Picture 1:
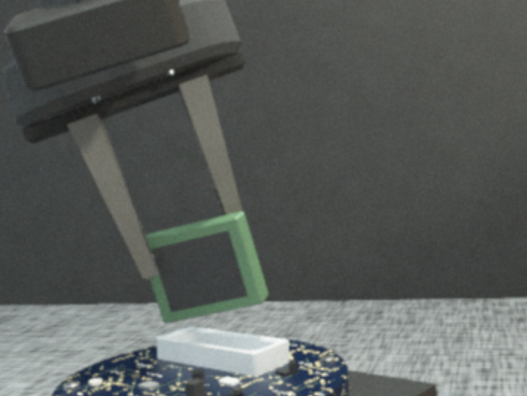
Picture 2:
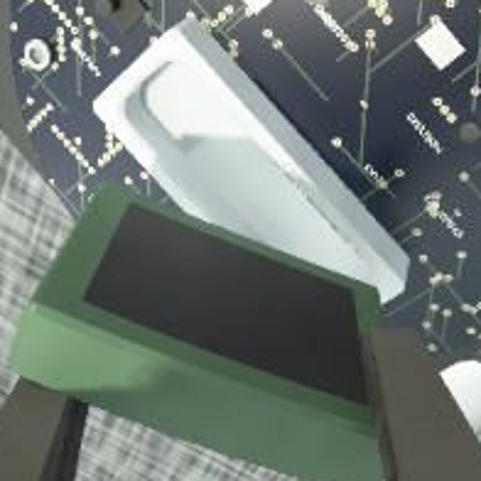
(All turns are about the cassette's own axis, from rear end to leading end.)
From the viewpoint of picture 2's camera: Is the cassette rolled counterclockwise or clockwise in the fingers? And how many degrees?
25 degrees clockwise
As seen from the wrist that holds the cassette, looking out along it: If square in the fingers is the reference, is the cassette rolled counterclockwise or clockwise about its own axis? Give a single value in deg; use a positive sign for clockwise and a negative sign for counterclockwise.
25
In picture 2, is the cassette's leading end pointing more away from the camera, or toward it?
Away
